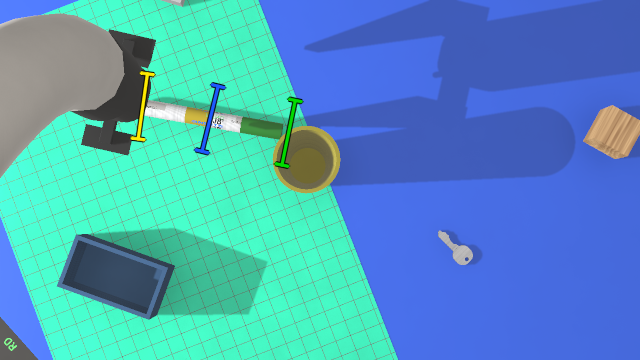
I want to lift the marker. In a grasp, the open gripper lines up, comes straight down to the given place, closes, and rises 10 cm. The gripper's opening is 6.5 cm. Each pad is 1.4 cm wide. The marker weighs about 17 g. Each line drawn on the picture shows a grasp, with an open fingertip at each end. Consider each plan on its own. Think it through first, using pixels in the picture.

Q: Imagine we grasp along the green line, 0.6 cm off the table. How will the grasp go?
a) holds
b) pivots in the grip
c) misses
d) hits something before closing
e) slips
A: Open fingertips: (281, 165) and (295, 100)
Way in: a finger hits the cup at (276, 159).
Answer: d

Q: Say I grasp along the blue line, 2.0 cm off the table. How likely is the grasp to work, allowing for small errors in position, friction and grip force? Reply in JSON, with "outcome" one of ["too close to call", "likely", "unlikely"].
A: Open fingertips: (202, 151) and (218, 86)
Way in: clear.
Between the pads: nothing. They close 0.4 cm short of it.
Answer: {"outcome": "unlikely"}
